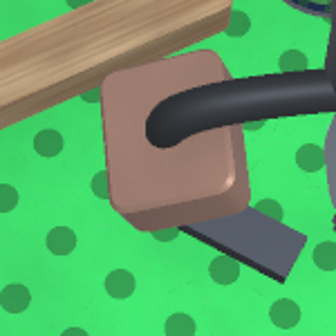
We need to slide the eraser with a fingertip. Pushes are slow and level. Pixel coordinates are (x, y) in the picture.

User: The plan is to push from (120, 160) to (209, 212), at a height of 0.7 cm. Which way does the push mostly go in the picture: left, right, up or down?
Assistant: right

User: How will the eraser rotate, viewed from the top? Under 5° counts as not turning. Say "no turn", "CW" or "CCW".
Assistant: no turn
